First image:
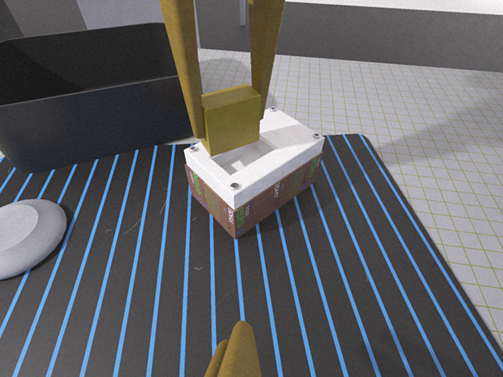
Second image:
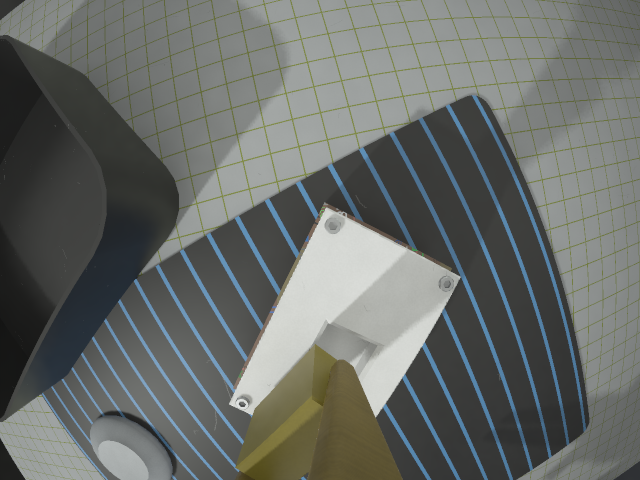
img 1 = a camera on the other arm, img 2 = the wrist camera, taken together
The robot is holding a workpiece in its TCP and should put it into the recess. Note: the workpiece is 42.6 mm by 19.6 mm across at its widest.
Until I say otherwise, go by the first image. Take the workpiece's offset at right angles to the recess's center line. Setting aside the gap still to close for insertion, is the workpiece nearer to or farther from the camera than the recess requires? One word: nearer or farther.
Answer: farther
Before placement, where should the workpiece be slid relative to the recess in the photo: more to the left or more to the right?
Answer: It should be slid more to the right.
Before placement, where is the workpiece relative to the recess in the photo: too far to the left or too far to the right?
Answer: It's too far to the left.
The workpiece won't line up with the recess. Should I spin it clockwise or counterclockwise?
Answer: Spin it 13° counterclockwise.
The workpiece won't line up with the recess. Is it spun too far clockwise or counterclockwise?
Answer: It's spun 13° too far clockwise.
